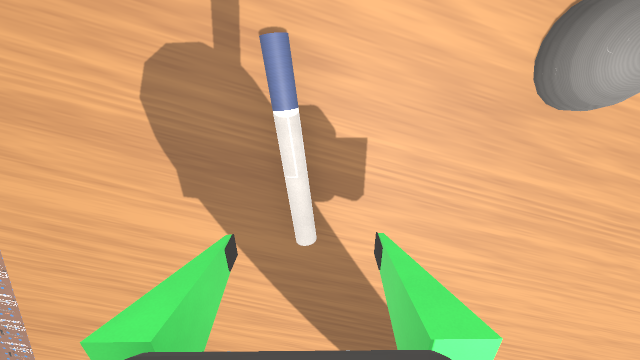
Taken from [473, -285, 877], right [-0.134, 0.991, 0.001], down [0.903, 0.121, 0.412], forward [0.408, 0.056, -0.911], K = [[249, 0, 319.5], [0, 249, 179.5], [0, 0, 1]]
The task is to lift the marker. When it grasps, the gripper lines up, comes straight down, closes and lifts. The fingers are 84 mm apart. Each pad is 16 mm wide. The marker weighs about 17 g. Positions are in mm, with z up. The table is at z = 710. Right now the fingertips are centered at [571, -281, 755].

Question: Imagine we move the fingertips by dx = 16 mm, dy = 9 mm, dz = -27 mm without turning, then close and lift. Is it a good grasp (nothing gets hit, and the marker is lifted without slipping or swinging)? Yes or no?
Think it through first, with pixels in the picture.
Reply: Open fingertips: [260, 238] and [374, 237]
Their height above the table: 18 mm
Way in: clear.
Between the pads: nothing. They close 2 mm short of it.
Answer: No

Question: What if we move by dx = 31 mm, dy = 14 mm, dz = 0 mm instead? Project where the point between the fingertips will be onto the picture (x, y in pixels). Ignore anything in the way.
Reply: [321, 283]

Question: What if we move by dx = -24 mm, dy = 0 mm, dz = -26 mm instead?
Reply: [311, 188]

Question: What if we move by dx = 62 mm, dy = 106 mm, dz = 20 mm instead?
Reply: [452, 355]

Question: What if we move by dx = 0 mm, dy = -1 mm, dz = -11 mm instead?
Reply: [304, 232]
